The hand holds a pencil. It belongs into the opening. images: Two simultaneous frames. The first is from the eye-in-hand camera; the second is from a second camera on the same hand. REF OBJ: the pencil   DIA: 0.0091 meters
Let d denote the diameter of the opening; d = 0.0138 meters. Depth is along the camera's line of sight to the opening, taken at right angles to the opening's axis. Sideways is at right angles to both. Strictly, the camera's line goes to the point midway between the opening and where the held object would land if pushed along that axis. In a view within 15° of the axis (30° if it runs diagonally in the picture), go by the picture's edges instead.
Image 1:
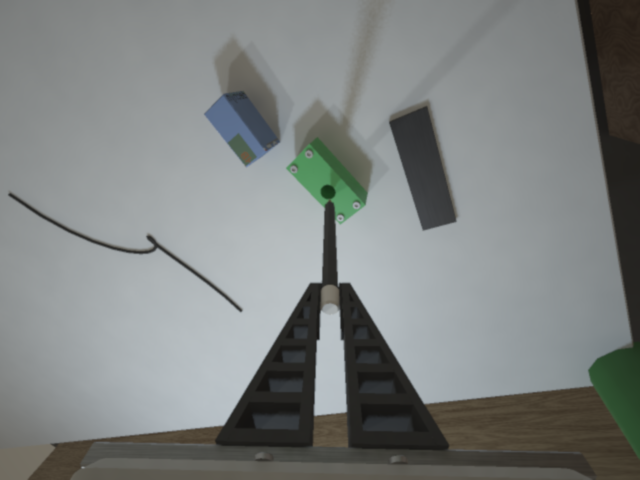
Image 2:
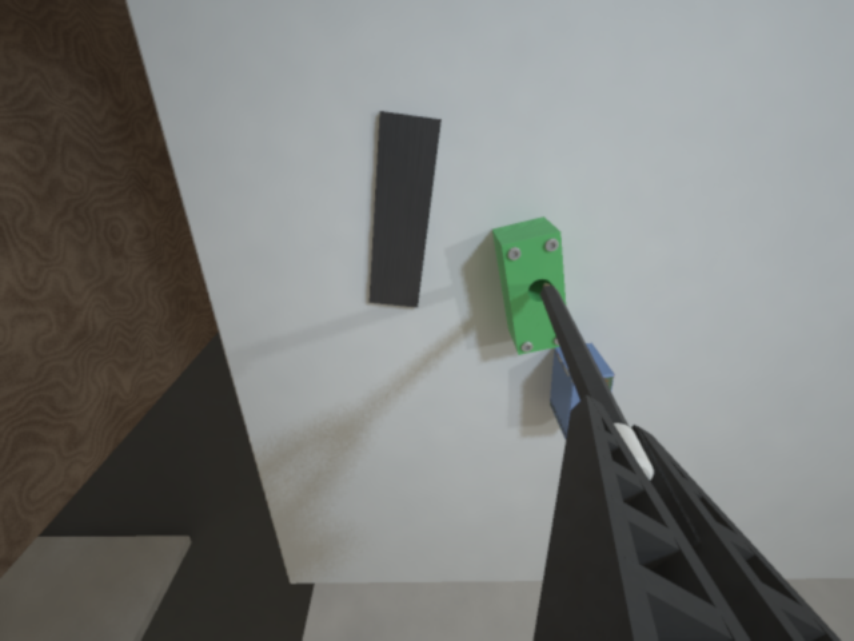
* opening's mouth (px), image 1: (327, 192)
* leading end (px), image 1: (329, 199)
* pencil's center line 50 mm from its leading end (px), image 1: (329, 226)
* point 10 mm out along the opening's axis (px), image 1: (325, 196)
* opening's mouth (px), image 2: (540, 290)
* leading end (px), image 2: (545, 284)
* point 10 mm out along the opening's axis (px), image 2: (545, 298)
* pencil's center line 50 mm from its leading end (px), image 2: (562, 322)
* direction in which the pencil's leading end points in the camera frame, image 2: [0.14, -0.40, 0.91]
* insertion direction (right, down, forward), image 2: [-0.02, -0.49, 0.87]
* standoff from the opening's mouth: 4.3 mm
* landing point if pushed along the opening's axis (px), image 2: (542, 280)
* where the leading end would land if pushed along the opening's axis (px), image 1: (330, 197)
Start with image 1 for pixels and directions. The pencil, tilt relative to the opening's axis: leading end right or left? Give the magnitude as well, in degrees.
left, 9.6 degrees
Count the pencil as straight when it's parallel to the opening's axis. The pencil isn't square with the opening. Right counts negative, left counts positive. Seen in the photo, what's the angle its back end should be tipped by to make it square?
9.6°
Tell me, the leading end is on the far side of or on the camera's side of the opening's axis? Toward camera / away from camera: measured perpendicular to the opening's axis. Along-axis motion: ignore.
far side
